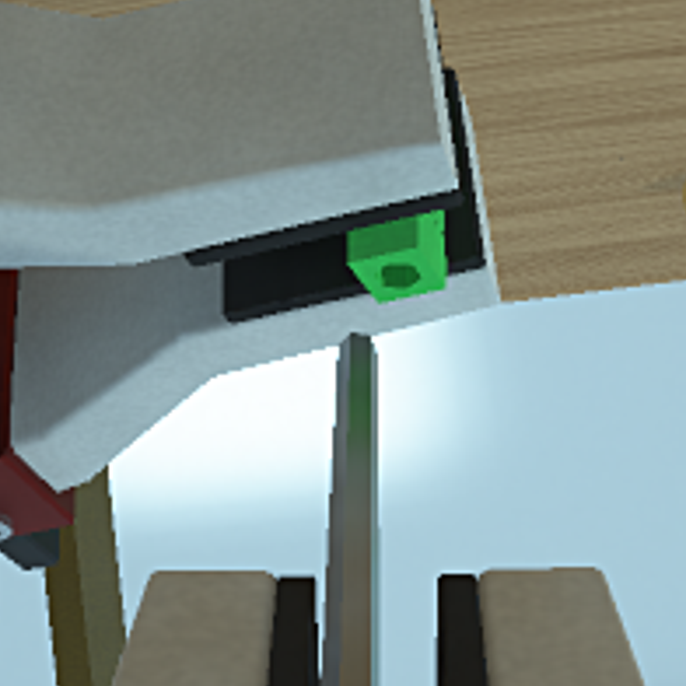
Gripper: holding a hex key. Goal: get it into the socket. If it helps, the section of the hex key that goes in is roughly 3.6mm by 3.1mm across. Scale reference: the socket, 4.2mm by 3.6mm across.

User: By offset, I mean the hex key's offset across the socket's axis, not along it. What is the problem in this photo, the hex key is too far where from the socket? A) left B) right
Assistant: A
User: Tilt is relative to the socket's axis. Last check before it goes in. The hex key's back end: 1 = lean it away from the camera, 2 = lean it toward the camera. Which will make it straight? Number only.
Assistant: 1
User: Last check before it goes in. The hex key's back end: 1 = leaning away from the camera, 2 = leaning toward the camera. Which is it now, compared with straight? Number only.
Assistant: 2
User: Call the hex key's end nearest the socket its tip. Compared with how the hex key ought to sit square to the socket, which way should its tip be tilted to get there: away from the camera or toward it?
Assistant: Toward it
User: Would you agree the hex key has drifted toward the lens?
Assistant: No
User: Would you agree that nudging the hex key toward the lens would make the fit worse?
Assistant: No
